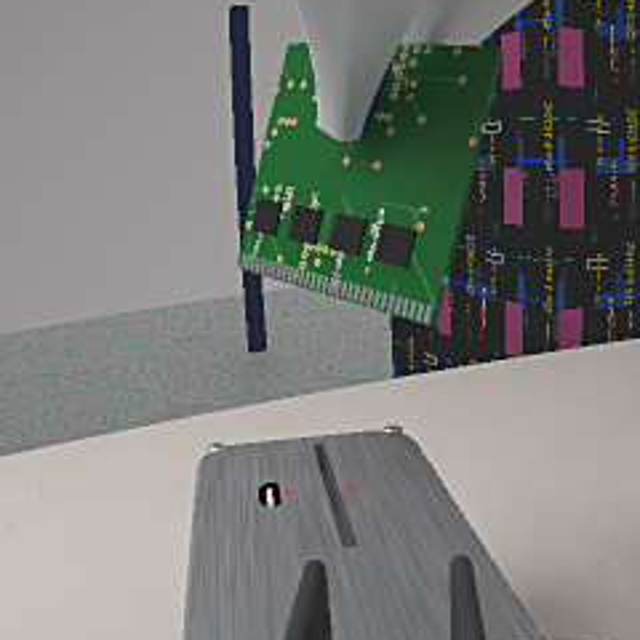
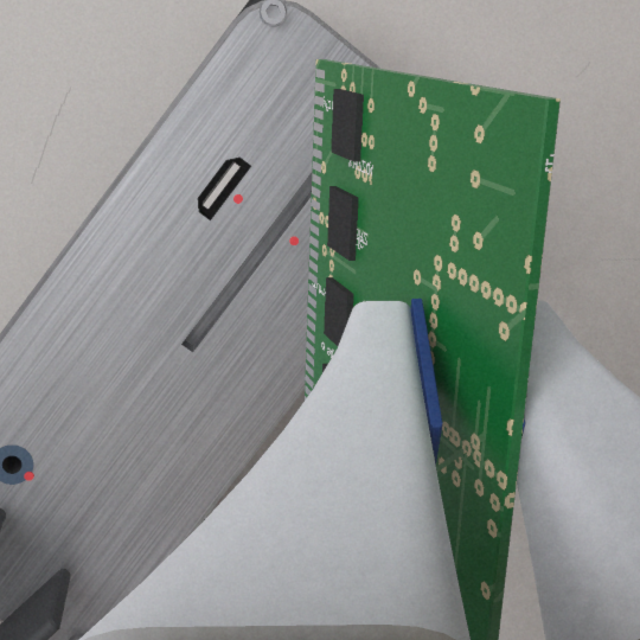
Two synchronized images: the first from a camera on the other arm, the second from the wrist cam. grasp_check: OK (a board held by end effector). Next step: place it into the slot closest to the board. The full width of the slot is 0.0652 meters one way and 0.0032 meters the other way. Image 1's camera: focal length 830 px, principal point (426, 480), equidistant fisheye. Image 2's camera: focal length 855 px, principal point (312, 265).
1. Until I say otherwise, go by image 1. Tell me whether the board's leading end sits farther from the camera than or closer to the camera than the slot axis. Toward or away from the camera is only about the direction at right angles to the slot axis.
farther
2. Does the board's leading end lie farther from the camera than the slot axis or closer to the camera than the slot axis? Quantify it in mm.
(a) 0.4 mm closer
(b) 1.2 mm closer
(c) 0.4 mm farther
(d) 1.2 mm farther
d
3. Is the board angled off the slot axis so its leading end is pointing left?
yes
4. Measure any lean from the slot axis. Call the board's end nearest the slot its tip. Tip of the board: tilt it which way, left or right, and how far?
15° to the right
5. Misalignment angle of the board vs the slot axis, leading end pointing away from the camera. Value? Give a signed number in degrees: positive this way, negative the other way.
-4
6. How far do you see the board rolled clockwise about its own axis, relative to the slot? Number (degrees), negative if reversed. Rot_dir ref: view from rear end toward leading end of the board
-38
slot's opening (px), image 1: (332, 487)
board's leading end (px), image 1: (325, 293)
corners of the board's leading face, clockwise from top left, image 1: (239, 269), (244, 269), (431, 326), (427, 325)
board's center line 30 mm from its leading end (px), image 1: (355, 163)
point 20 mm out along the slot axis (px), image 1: (326, 407)
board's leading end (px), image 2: (313, 260)
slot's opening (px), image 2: (277, 228)
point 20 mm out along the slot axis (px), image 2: (286, 240)
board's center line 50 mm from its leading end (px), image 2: (476, 385)
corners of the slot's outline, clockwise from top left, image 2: (364, 102), (376, 111), (192, 352), (181, 344)
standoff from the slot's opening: 46.2 mm
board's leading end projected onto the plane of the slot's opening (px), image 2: (285, 228)
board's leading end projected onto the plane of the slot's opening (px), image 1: (336, 485)
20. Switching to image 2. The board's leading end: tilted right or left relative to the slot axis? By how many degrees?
left, 14°
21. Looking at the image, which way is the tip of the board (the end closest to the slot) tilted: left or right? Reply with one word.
left
